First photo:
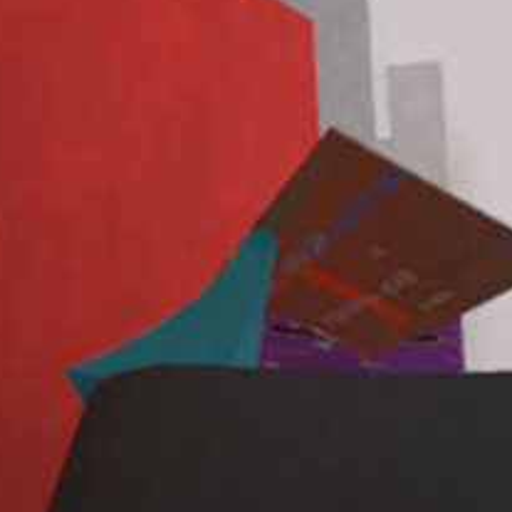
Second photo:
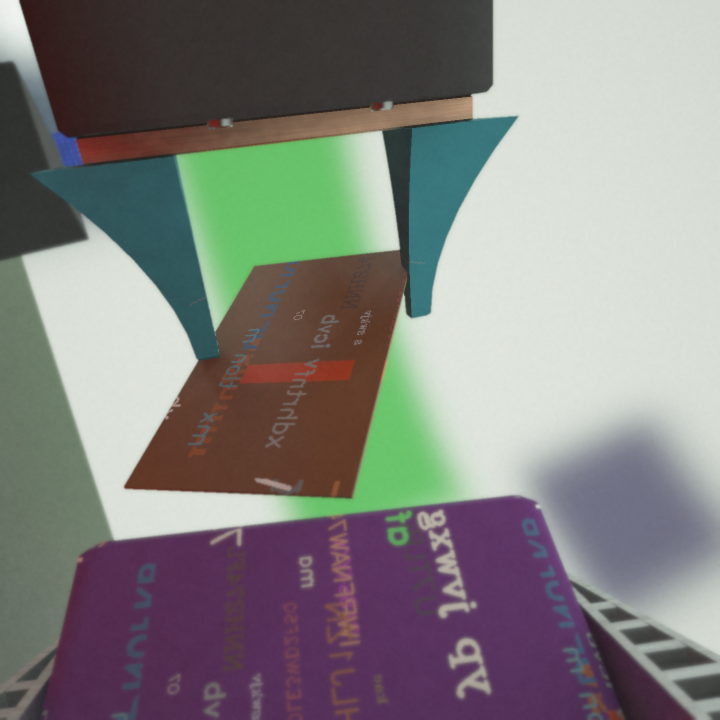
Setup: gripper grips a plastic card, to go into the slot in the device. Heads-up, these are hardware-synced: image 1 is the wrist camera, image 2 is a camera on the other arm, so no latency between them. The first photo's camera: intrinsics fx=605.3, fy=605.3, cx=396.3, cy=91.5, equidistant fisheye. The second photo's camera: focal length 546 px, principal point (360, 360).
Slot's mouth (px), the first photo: (353, 335)
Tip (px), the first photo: (293, 321)
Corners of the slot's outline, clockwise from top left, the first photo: (269, 324), (437, 335), (437, 341), (268, 331)
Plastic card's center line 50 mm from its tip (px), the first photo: (369, 265)
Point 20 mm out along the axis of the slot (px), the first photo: (361, 316)
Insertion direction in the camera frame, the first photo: [-0.17, 0.62, 0.77]
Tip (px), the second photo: (229, 493)
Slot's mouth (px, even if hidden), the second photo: (331, 560)
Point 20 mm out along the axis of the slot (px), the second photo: (323, 471)
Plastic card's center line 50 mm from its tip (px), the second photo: (298, 333)
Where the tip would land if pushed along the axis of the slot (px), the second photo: (226, 569)
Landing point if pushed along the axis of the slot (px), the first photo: (292, 335)

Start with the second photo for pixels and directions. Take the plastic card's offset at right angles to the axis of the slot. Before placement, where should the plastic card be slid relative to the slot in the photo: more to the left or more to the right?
It should be slid more to the right.

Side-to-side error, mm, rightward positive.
-19.8 mm

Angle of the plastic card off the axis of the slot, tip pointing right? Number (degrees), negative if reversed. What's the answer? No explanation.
-19

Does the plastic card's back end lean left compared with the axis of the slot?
No

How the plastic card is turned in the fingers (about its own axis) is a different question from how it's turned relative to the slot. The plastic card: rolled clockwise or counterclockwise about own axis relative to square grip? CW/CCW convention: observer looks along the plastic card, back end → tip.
Clockwise

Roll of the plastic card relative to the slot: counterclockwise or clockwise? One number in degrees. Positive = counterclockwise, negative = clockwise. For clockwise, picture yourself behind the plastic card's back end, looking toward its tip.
-16
